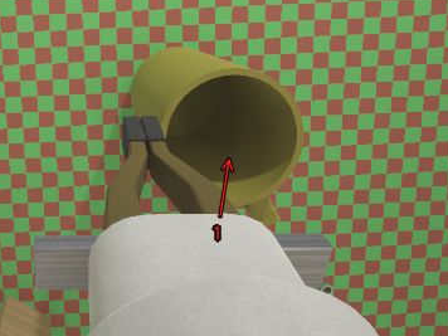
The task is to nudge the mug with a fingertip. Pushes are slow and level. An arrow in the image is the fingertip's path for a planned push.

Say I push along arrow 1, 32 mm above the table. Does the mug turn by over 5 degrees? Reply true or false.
true
